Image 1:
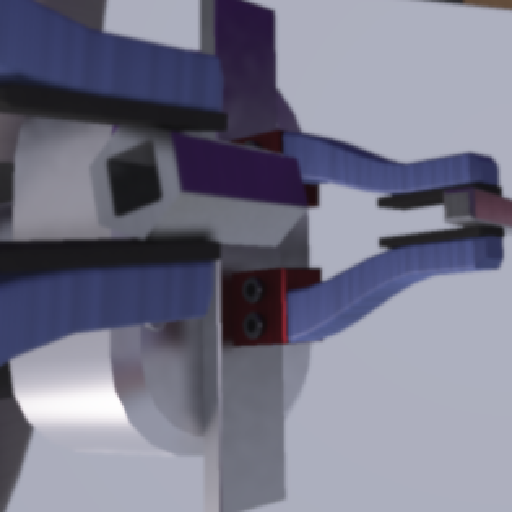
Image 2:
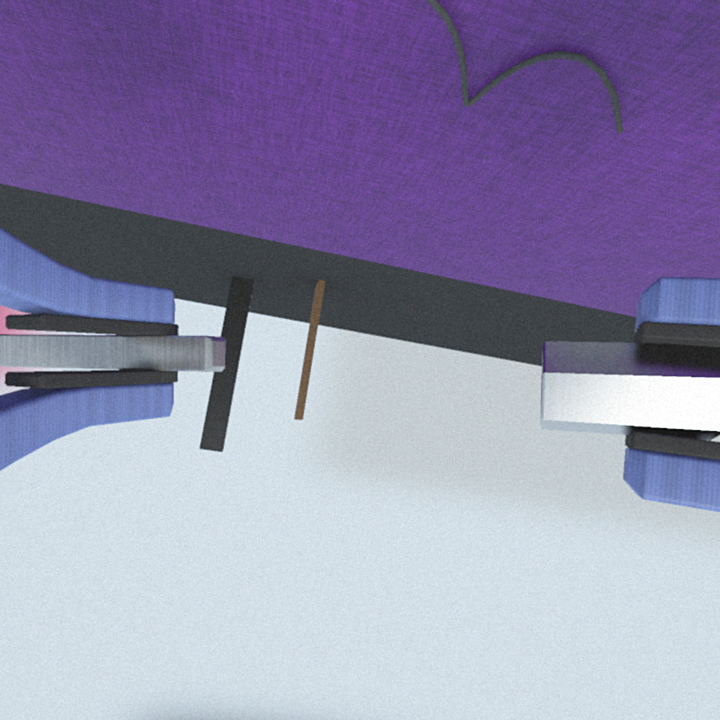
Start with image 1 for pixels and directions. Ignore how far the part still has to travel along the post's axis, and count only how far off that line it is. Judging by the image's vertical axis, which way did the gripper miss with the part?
Down
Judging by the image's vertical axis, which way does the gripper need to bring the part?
Up
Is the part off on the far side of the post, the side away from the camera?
Yes
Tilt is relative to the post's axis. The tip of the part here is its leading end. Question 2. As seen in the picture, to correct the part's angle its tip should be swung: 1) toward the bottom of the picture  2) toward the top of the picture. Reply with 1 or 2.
1
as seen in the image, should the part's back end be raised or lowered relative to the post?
it should be raised.
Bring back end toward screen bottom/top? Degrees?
Toward screen top, 2°
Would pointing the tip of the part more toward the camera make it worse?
Yes
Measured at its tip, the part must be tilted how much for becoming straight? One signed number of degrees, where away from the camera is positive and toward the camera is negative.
+3°
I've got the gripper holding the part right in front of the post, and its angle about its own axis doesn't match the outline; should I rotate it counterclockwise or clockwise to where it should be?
Rotate it 11° clockwise.
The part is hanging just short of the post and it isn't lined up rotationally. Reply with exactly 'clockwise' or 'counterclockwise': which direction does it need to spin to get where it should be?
clockwise
